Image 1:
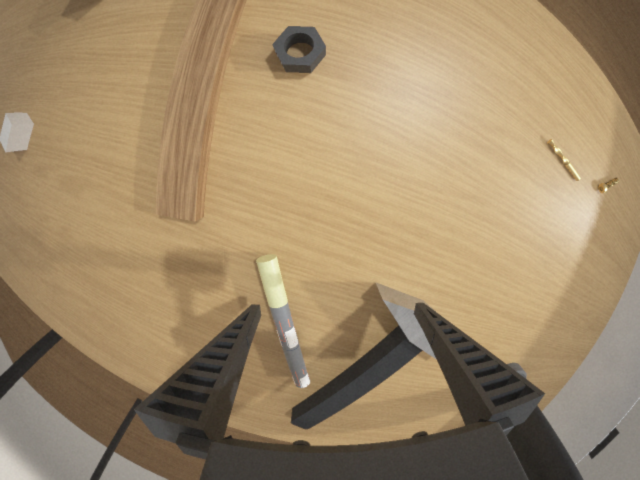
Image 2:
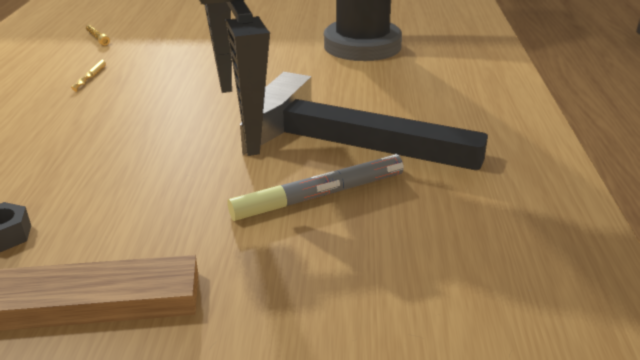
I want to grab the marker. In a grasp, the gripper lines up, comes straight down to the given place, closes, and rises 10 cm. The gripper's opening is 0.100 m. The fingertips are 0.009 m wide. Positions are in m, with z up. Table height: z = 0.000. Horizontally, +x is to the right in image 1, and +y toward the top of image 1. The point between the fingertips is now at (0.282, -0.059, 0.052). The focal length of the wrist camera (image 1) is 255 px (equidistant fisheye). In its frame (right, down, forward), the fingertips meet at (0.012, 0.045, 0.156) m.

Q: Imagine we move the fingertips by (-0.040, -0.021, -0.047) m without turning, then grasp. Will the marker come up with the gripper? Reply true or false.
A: true

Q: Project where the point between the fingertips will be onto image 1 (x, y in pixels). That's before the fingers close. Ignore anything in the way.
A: (286, 300)

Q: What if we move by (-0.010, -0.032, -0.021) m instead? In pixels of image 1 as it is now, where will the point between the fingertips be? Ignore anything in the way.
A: (322, 331)

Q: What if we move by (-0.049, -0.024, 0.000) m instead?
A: (265, 339)

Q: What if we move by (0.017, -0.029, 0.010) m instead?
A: (363, 354)

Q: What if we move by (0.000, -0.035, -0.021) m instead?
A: (335, 333)

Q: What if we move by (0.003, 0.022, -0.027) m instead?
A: (342, 262)

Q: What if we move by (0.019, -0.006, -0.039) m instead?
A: (359, 289)

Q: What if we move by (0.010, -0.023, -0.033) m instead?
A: (348, 312)
